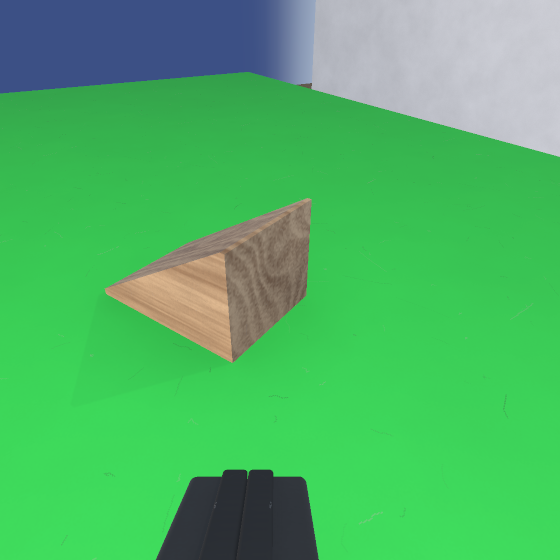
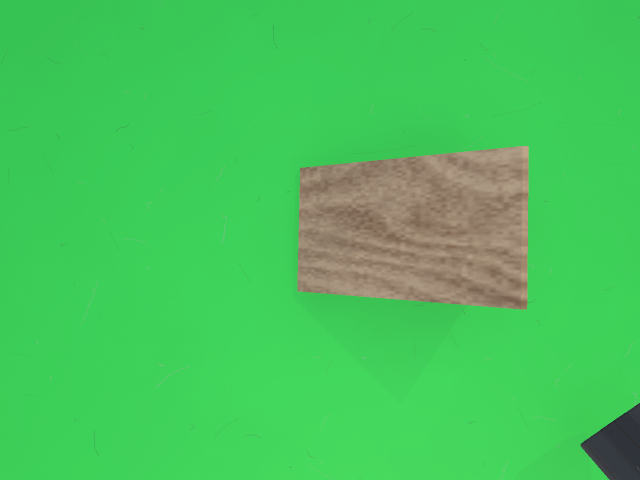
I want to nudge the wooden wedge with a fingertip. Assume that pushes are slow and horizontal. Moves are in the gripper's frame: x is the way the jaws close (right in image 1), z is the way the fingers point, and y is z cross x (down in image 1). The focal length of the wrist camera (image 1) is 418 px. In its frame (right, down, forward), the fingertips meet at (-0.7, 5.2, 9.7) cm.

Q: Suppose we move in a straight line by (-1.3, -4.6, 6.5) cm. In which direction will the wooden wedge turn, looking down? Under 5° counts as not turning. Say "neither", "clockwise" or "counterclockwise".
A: neither
